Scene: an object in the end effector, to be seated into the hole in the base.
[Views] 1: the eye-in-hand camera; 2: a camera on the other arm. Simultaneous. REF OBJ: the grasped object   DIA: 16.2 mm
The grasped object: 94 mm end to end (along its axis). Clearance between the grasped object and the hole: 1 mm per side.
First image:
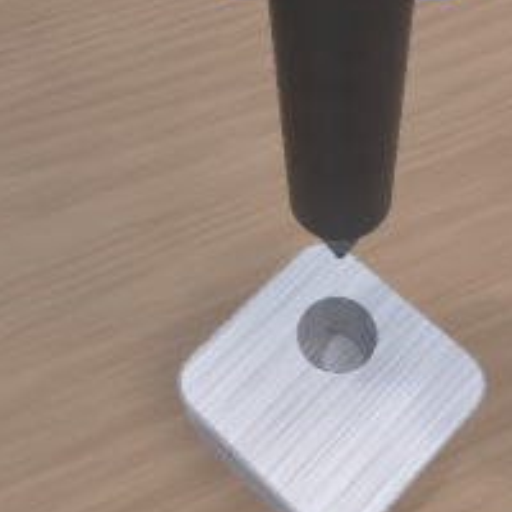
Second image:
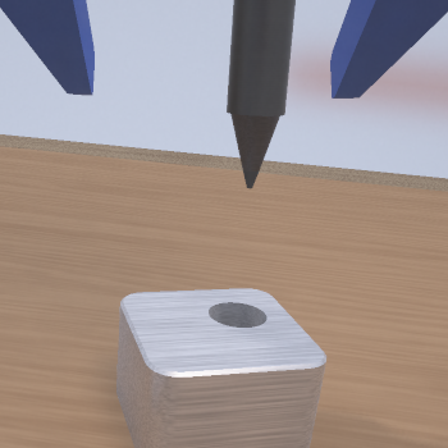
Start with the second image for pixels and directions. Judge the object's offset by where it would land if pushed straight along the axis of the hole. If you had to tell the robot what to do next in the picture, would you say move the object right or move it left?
I'd say move it right.
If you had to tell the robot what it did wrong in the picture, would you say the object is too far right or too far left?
I'd say it's too far left.
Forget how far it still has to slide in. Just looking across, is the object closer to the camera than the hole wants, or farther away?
farther away
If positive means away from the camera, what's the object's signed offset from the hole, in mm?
+2.1 mm
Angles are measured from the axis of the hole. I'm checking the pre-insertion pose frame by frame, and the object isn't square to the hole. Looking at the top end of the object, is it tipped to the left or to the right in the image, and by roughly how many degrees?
To the left, about 2°
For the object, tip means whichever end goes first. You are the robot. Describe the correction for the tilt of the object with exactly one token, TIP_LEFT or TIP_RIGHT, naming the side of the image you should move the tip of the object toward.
TIP_LEFT
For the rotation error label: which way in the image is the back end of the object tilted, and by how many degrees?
Left, 2°
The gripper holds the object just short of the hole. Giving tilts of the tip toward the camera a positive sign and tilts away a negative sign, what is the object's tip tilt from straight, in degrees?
+3°
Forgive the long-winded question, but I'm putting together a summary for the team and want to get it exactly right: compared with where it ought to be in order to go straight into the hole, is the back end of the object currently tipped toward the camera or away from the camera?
Away
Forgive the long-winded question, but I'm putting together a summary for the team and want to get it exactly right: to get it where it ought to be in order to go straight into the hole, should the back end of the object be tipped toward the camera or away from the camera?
Toward
